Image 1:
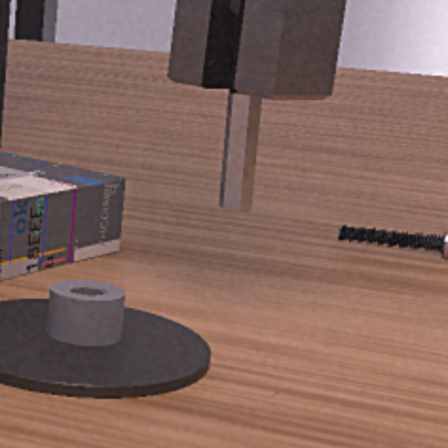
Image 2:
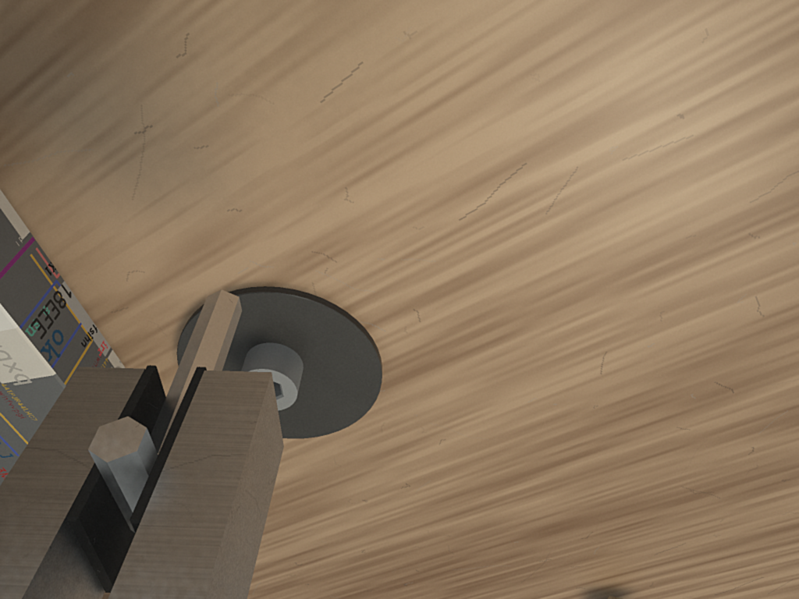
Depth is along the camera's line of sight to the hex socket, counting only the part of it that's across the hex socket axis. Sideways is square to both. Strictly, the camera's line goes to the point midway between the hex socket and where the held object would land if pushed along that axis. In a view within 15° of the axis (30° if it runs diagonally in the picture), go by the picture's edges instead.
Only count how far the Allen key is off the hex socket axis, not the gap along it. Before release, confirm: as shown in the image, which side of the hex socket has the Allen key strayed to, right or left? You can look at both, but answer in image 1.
Right
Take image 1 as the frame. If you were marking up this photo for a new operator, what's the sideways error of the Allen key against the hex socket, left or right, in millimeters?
Right, 32.2 mm
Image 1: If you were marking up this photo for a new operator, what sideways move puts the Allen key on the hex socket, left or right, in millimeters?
Left, 32.2 mm
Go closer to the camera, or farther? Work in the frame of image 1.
Closer.
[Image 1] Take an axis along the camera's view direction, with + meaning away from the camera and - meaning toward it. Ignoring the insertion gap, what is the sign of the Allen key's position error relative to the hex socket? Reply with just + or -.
+
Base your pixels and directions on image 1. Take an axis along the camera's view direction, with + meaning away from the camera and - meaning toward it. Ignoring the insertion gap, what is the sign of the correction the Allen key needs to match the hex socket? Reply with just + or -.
-
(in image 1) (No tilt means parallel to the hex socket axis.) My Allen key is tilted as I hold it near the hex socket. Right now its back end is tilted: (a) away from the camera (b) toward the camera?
b
